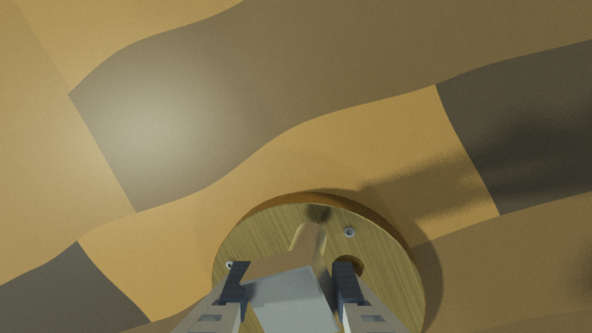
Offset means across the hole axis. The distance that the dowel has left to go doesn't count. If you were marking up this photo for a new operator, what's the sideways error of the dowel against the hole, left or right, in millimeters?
Left, 16 mm
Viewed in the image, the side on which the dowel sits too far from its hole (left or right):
Left
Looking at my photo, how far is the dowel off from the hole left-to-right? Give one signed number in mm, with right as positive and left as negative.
-16 mm
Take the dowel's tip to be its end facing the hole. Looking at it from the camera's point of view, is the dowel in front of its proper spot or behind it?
front
